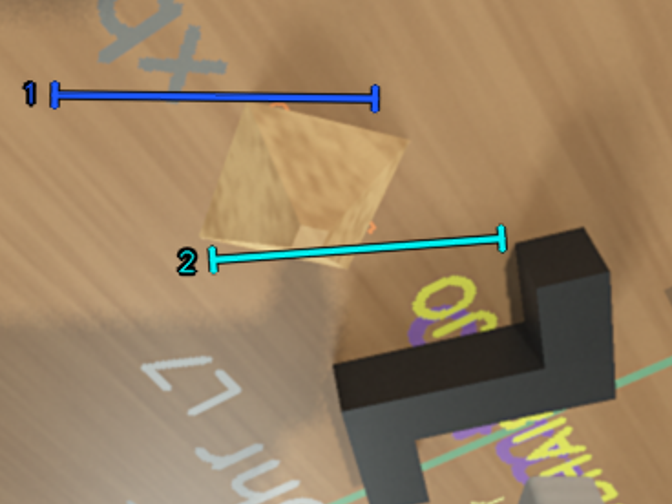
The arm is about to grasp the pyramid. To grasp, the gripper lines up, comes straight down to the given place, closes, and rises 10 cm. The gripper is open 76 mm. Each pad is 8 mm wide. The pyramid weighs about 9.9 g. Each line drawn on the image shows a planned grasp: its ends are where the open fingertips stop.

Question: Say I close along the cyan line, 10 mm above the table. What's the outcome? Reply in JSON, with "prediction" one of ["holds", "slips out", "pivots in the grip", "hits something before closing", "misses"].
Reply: {"prediction": "slips out"}
